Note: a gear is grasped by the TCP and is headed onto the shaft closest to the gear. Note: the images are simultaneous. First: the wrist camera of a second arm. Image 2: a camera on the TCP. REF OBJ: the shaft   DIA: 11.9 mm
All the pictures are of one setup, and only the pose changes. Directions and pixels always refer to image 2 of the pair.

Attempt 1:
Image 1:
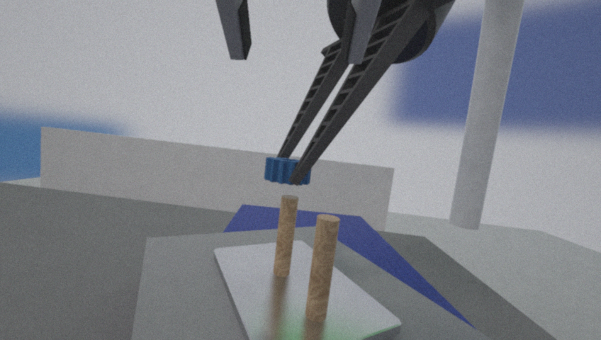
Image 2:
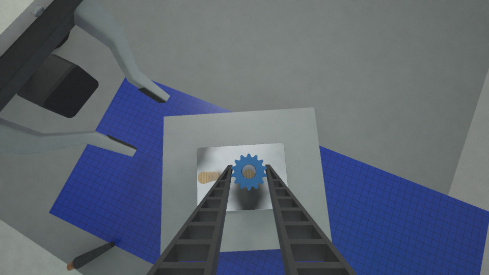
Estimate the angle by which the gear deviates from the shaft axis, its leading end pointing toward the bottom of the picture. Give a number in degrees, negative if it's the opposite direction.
0
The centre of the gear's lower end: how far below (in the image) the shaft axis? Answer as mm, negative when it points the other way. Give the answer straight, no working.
-4
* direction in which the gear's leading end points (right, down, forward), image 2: [0.02, 0.18, 0.98]

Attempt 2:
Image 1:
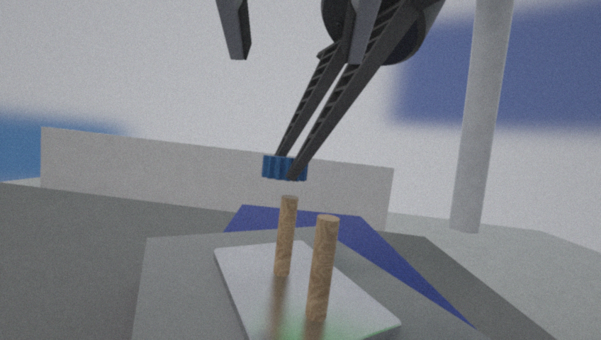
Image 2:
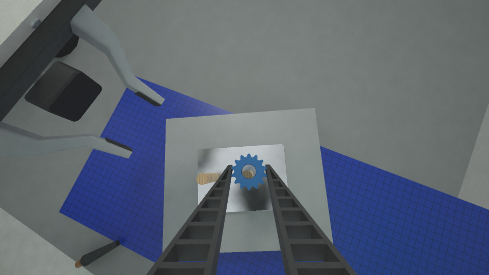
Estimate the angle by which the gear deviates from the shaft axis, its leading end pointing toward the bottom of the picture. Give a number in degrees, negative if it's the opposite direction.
0
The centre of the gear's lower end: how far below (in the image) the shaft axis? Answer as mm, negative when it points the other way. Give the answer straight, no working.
-5
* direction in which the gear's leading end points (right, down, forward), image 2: [0.02, 0.18, 0.98]

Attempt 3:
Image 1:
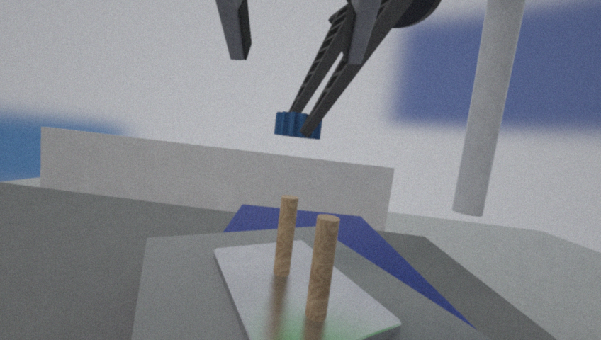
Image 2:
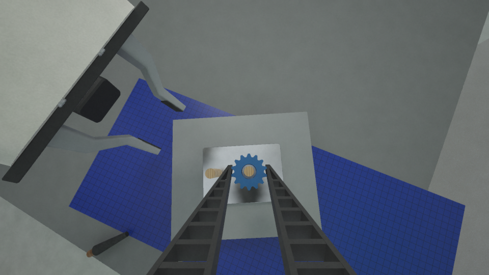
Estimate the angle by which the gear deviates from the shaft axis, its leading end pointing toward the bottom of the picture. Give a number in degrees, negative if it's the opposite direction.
0
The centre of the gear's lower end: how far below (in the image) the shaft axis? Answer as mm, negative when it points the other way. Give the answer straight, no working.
0
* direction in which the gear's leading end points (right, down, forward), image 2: [0.02, 0.18, 0.98]

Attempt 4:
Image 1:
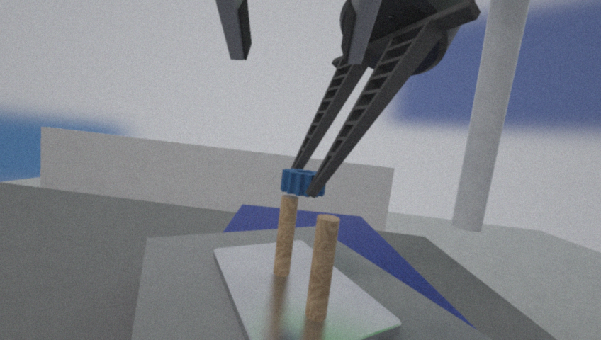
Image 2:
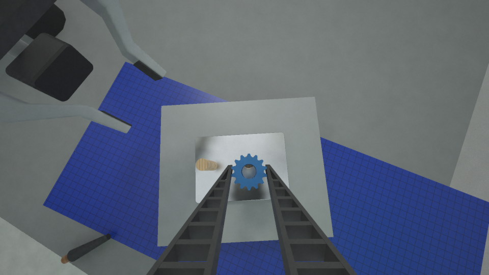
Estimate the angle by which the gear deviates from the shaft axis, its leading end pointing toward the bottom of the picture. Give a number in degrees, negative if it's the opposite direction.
0
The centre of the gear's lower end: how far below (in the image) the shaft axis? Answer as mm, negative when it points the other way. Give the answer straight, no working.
+9
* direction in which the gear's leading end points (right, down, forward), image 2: [0.02, 0.18, 0.98]

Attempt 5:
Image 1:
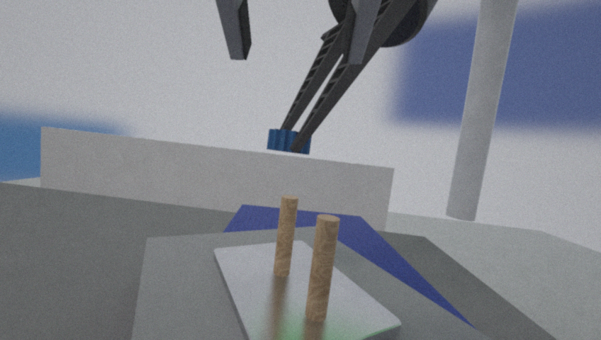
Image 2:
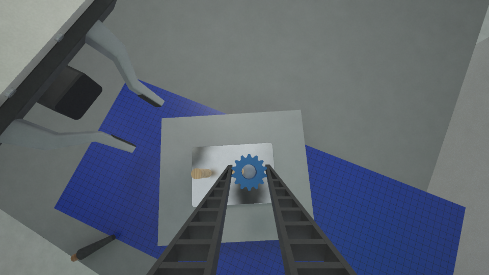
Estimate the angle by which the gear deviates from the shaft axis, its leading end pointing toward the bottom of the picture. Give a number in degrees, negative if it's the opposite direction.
-2
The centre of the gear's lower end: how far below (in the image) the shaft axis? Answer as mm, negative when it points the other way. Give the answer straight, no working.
0
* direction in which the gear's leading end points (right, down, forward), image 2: [-0.01, 0.15, 0.99]
